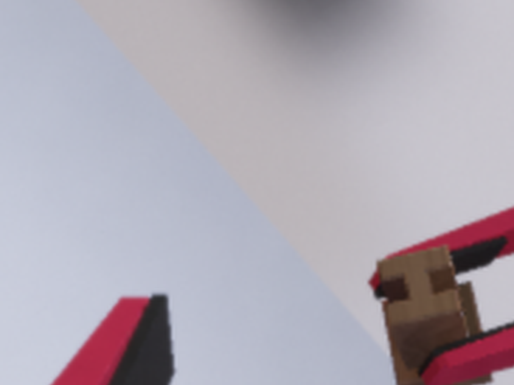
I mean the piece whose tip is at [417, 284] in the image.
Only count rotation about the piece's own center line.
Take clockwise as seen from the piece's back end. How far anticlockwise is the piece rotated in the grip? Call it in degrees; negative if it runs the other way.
18
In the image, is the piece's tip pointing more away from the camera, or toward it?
Toward
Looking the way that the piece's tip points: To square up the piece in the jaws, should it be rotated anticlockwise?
No
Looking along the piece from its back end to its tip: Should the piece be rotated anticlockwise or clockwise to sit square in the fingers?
Clockwise
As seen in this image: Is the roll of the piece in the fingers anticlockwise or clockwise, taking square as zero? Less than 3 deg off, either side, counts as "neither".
Clockwise
